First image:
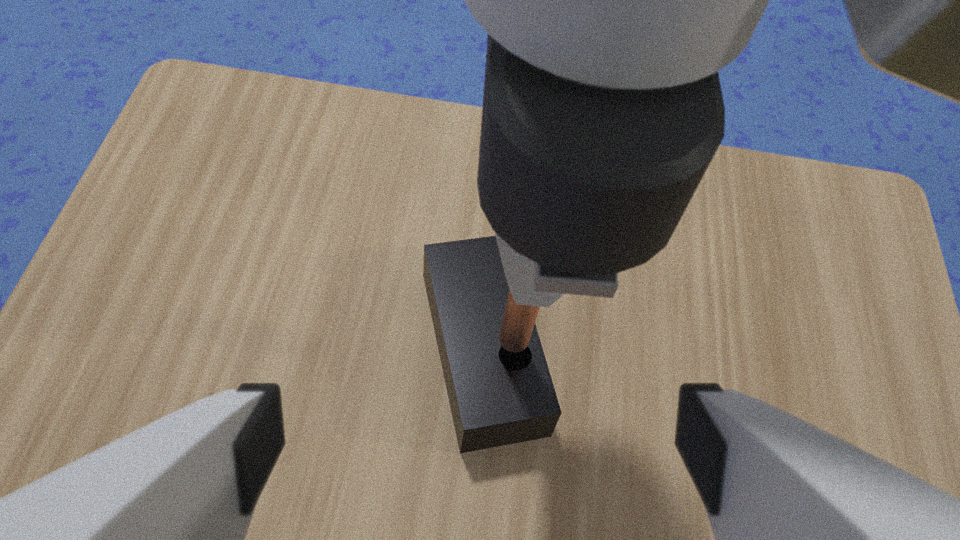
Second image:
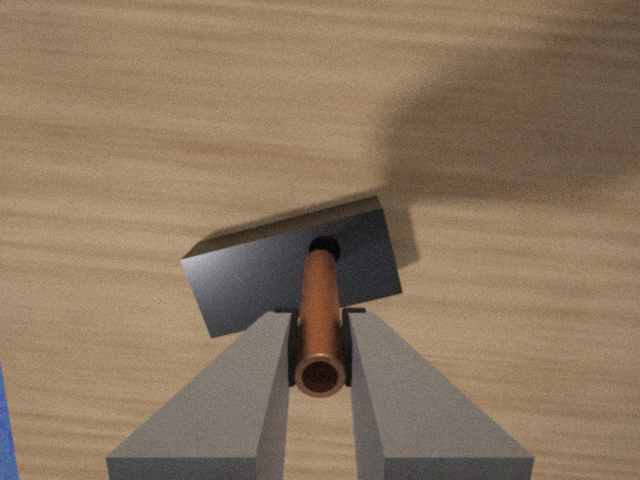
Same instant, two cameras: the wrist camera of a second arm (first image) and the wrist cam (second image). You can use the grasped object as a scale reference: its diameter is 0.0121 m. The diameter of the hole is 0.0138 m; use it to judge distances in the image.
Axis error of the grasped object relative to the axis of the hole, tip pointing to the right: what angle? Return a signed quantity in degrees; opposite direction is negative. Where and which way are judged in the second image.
-1

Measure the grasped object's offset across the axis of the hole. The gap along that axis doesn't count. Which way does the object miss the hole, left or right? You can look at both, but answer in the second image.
left

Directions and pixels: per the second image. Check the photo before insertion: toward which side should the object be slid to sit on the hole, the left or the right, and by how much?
The right, 2 mm

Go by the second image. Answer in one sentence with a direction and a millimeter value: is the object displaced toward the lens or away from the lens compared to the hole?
It is displaced 2 mm away from the lens.
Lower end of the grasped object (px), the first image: (514, 338)
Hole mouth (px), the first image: (515, 355)
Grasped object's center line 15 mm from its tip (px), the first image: (518, 320)
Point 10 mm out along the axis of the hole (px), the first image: (518, 343)
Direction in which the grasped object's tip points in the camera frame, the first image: [-0.08, 0.54, 0.84]
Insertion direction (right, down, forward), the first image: [-0.08, 0.56, 0.83]
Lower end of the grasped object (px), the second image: (320, 264)
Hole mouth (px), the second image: (324, 251)
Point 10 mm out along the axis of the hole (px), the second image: (324, 259)
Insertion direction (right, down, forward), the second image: [0.02, -0.30, 0.95]
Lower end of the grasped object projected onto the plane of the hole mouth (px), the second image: (320, 255)
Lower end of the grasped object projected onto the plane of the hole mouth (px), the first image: (511, 350)

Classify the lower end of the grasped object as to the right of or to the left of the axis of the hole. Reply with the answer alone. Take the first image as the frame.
Left

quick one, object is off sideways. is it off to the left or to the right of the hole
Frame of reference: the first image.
to the left
